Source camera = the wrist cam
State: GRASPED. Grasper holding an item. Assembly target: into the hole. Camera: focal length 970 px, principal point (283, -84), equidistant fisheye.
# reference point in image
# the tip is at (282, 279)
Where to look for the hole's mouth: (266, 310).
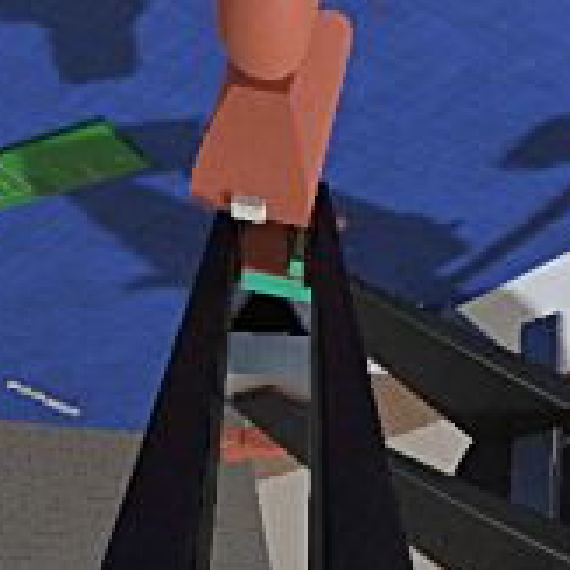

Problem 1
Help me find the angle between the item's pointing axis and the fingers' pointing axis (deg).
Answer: 66°

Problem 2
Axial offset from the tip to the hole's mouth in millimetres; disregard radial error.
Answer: 23.3 mm

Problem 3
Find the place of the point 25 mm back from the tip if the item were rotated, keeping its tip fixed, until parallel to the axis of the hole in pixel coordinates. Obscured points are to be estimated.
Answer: (285, 229)

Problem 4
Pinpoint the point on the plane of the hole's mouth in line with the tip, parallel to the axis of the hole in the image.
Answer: (279, 317)

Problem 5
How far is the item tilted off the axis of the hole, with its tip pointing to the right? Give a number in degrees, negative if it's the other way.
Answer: +2

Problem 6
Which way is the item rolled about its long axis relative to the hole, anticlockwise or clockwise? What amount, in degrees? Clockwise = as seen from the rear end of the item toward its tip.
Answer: clockwise, 11°

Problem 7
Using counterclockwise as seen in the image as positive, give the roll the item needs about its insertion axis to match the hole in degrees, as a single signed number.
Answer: 11

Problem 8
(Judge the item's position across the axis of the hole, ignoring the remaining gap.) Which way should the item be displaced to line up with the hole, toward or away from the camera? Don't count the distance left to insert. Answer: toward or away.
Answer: away
